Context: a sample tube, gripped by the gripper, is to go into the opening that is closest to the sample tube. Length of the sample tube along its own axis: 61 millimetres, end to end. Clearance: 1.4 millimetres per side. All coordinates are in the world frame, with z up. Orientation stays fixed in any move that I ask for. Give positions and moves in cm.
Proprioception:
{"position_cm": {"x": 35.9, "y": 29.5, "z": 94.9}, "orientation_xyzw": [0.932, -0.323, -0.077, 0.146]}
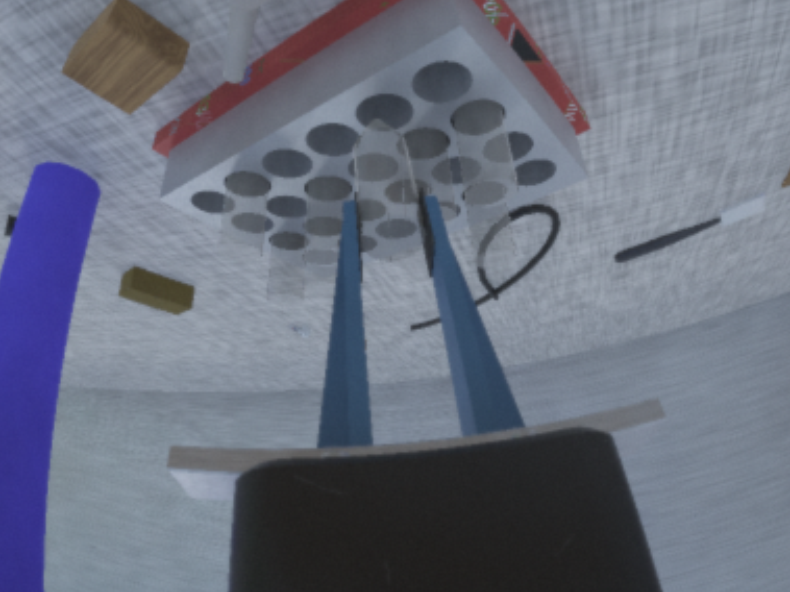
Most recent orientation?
[0.932, -0.323, -0.077, 0.146]
